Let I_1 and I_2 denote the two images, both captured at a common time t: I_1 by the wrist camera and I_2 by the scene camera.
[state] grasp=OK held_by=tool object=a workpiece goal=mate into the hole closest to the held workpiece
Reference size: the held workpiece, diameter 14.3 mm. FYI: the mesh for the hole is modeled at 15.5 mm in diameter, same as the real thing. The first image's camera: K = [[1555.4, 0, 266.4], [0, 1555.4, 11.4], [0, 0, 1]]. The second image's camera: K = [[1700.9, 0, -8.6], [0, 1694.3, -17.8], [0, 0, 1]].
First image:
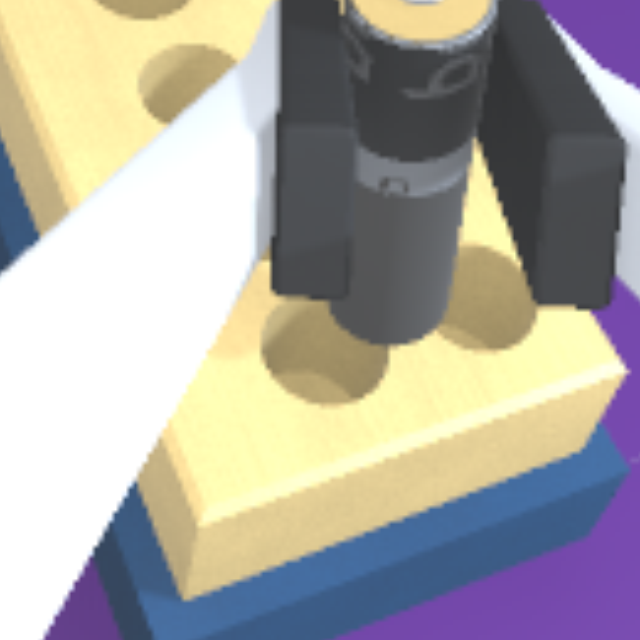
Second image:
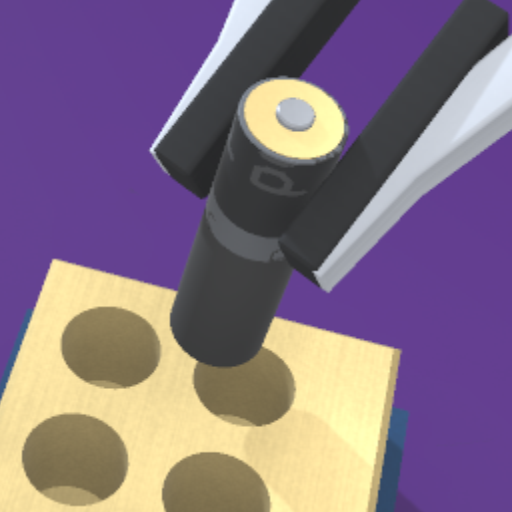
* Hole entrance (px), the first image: (325, 346)
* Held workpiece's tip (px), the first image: (386, 294)
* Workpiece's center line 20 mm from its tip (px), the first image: (398, 188)
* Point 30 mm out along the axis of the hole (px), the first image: (367, 199)
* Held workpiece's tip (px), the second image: (216, 326)
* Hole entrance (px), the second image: (244, 383)
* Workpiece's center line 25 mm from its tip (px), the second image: (252, 230)
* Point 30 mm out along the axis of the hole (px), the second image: (272, 256)
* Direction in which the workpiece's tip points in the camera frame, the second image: [-0.10, 0.68, 0.73]
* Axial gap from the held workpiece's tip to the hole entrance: 10.2 mm
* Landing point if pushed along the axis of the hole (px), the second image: (208, 367)
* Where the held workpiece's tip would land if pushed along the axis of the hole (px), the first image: (371, 339)

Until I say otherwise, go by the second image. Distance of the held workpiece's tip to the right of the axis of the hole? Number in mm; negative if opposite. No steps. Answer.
-5.7

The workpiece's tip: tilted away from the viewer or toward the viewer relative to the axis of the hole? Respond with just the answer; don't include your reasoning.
Away

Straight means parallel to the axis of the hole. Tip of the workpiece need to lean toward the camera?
Yes

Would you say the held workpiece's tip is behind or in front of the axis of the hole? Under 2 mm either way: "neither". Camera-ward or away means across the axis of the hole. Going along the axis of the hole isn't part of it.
neither

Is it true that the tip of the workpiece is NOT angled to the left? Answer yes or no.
no
